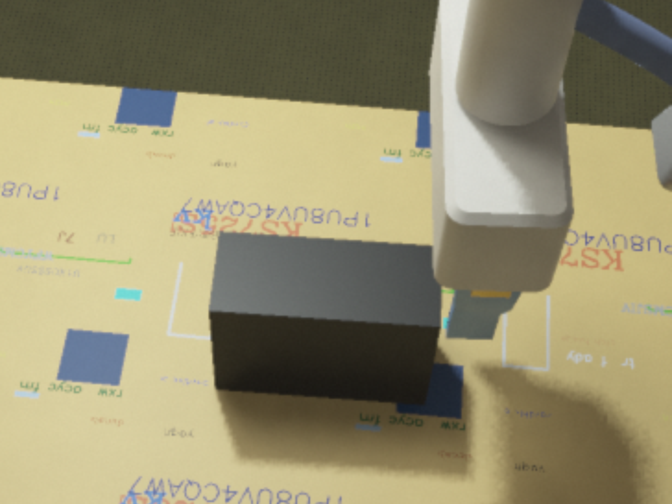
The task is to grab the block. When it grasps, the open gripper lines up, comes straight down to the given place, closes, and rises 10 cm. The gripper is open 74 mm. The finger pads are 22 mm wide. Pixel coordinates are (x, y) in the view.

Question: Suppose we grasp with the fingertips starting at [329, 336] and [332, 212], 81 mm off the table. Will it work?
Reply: No.
